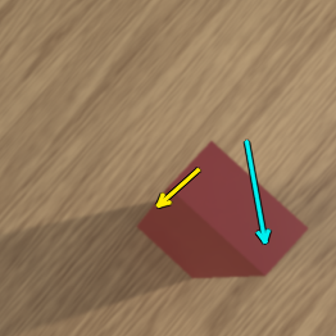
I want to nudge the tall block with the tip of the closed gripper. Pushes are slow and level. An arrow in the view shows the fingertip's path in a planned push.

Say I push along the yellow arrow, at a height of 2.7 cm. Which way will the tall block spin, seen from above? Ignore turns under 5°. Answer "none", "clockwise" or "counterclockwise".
counterclockwise
